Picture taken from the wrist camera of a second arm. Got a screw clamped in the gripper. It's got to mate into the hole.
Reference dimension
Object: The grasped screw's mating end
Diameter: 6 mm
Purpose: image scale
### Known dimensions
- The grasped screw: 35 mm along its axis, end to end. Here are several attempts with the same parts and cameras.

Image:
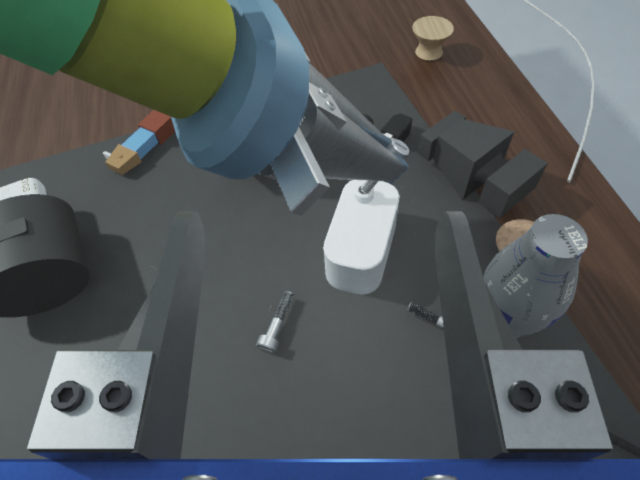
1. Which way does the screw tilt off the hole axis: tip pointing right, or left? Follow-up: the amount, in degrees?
left, 31.4°

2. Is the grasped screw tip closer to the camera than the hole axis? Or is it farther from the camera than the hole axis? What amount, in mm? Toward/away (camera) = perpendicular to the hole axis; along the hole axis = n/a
closer, 1.8 mm

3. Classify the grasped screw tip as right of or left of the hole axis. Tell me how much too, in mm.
right, 0.2 mm

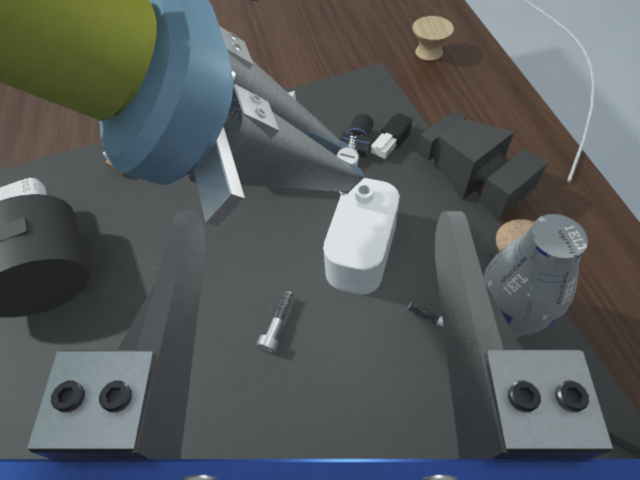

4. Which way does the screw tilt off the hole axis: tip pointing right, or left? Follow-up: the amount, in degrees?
left, 2.9°

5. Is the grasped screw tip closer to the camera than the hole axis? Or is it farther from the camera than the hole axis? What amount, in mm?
closer, 3.5 mm

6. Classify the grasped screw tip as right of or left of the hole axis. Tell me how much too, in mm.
left, 11.4 mm
